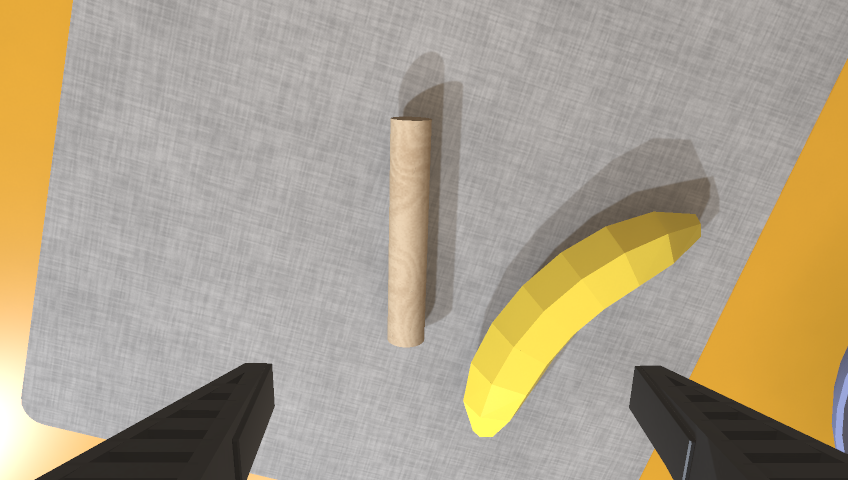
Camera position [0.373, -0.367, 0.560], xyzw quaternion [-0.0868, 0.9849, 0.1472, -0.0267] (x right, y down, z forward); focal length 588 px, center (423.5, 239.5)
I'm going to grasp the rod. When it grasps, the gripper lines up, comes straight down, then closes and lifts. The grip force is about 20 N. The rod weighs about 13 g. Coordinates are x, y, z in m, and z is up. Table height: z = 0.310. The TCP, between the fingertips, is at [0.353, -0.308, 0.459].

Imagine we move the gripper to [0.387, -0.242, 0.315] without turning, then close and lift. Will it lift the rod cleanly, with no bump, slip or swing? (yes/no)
no

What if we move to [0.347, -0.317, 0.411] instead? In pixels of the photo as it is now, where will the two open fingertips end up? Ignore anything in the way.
[340, 265] and [597, 268]
